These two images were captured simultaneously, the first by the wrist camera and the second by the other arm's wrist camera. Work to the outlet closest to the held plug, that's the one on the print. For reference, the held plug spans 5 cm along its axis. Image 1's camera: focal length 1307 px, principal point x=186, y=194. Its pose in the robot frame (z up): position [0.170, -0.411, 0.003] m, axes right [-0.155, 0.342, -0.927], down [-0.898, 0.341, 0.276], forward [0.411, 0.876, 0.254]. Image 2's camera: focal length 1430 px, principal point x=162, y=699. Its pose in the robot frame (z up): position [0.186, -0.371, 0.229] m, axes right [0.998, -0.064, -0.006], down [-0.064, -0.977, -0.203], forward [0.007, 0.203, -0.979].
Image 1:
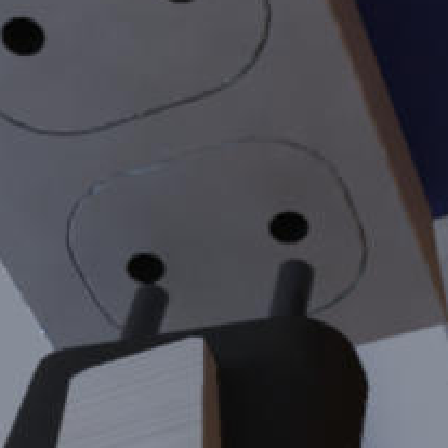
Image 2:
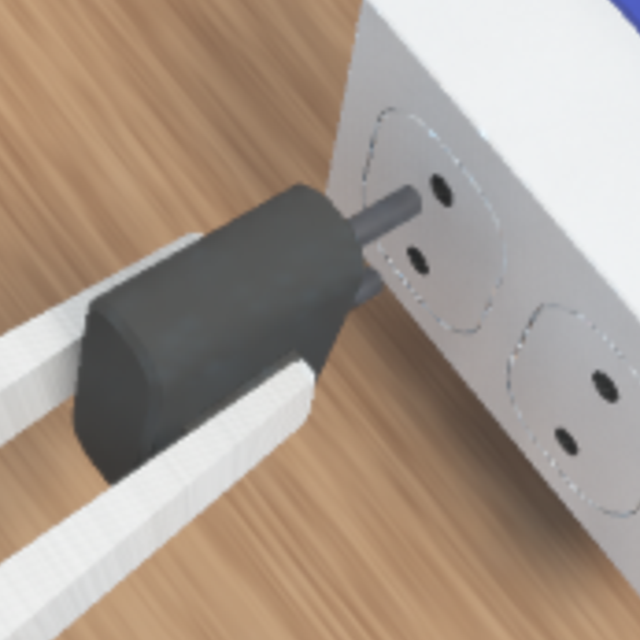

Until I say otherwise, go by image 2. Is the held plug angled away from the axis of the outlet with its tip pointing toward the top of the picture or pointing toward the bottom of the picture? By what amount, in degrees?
3° down
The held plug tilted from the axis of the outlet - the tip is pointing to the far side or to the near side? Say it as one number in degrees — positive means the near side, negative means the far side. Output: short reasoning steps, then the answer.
If it were straight, the held plug would be seen about 66° from end-on
It's seen about 57° from end-on
Its back end leans 66 - 57 = 9° to the near side, so its tip points to the far side
So: -9
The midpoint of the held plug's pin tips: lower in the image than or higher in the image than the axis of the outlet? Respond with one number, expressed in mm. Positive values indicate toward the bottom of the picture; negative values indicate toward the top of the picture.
-1.2
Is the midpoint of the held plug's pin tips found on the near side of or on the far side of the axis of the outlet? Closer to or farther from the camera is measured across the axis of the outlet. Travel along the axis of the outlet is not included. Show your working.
Image 2: tip at x=394, y=240, outlet at x=429, y=227
Image 1: tip at x=223, y=282, outlet at x=216, y=248
Let g be the gap along the axis, d the offset away from image 2's camera, and s the offset downward in image 2
s ≈ -1.2 mm
In image 2 it looks 5.0 mm out along the axis: 0.91 g + 0.42 d = 5.0
In image 1 it looks 1.1 mm across the axis (right is positive): 1.0 d - 0.06 s = 1.1
Solving: g = 5.0 mm, d = 1.0 mm
So: far side
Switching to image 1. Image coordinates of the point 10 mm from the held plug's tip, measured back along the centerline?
x=207, y=339
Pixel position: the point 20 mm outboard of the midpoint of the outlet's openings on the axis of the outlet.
x=210, y=359
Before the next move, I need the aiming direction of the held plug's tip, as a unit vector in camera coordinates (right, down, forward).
[0.20, -0.62, 0.76]
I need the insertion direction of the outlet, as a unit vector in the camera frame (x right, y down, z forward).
[0.05, -0.58, 0.81]
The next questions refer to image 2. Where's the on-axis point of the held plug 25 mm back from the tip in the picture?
x=257, y=321
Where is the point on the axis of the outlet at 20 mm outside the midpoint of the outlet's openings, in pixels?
x=316, y=303
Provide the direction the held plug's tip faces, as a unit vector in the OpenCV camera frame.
[0.80, -0.53, 0.27]
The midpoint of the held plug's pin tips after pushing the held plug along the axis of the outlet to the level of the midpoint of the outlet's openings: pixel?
x=422, y=221
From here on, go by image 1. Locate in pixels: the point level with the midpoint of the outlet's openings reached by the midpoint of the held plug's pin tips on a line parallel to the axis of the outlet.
x=224, y=256
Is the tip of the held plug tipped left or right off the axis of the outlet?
right
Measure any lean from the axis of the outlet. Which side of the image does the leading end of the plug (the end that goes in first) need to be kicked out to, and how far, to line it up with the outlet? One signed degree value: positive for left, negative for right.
9°
